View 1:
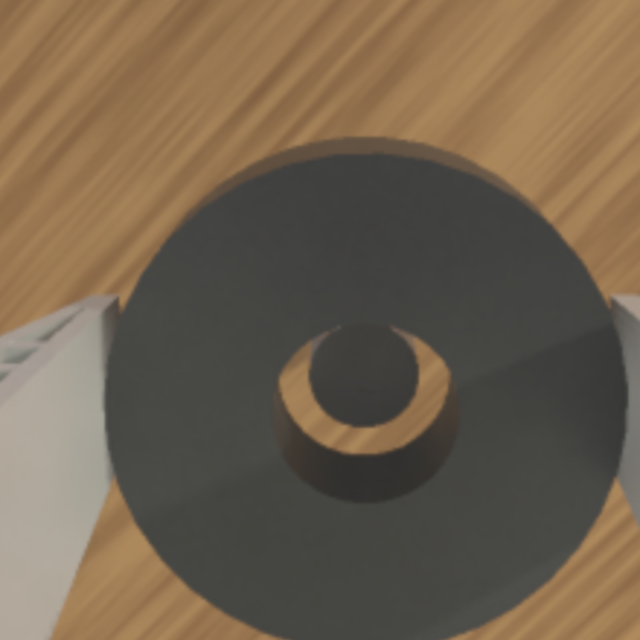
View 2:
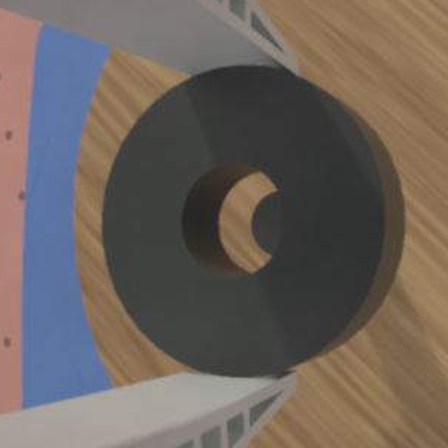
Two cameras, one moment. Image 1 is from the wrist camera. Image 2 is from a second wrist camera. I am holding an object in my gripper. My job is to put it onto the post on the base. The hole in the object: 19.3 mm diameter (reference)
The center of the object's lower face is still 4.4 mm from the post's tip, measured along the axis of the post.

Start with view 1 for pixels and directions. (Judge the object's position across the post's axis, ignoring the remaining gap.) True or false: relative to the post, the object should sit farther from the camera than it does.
True

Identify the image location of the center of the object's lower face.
(364,373)

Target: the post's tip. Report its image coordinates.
(364,375)

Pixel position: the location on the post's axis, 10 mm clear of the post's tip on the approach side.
(365,402)

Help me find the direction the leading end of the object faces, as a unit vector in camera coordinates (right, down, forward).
[0.00, -0.25, 0.97]

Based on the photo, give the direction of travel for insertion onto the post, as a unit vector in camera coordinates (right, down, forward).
[0.00, -0.25, 0.97]

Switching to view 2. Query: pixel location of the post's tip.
(281,223)

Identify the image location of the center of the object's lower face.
(265,223)

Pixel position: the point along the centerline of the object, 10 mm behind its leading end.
(242,221)

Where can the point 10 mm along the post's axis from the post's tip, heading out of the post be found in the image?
(260,221)

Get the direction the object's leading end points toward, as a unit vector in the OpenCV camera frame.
[0.30, 0.00, 0.95]

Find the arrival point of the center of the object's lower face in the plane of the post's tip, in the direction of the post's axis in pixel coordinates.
(274,224)

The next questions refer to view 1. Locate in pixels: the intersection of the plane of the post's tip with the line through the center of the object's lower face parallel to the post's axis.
(363,362)
